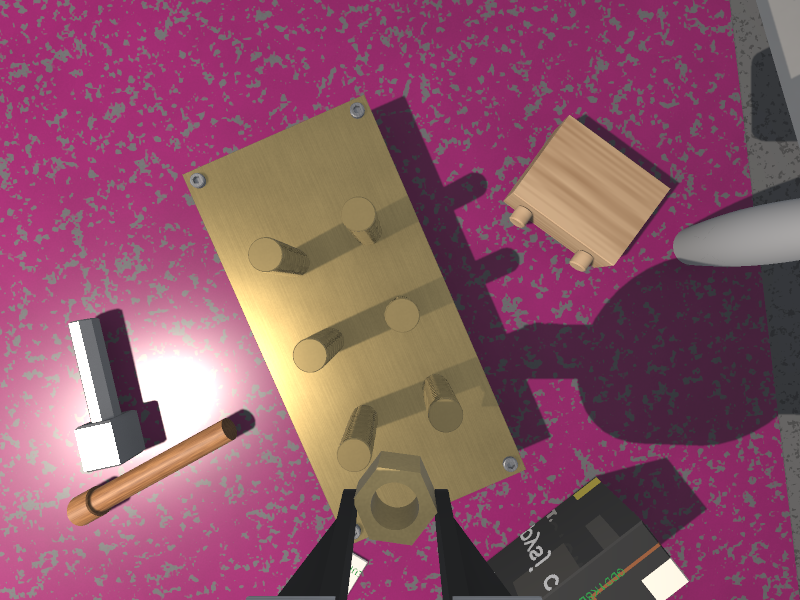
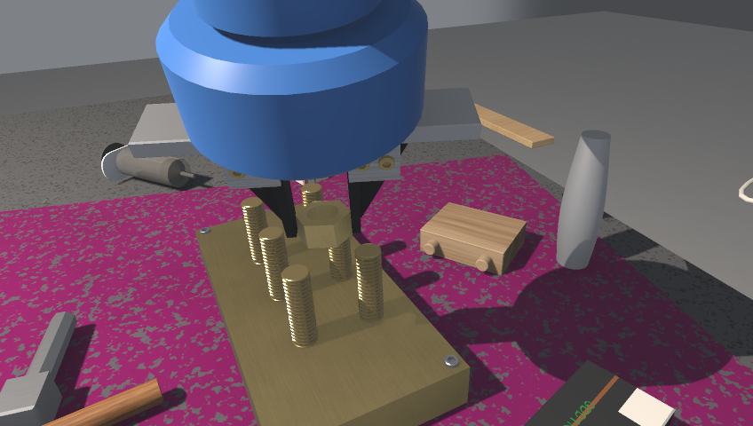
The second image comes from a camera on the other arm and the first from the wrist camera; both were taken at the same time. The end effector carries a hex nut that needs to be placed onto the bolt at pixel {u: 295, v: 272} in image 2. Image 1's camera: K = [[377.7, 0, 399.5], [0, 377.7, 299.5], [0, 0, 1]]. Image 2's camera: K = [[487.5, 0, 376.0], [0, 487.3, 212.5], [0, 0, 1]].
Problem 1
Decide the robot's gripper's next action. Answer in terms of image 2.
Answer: Tilt the hex nut's tail end 3° right, pivoting on its leading end. Move the hex nut 14.2 mm left and 2.9 mm to the far side. Then slide it straight on.
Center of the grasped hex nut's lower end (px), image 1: (396, 485)
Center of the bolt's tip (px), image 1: (354, 455)
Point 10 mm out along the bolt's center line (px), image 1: (350, 469)
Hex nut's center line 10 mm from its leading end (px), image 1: (394, 505)
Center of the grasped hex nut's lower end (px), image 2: (326, 234)
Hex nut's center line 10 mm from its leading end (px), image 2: (322, 213)
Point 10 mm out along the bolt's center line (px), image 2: (292, 252)
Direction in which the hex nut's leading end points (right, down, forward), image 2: [0.09, 0.86, 0.49]
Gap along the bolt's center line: 17.7 mm
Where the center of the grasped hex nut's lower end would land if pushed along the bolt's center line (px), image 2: (330, 271)
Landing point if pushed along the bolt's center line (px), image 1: (397, 458)
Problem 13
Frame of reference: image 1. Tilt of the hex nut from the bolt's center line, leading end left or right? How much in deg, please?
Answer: Right, 3°
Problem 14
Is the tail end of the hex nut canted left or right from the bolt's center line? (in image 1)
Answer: Left
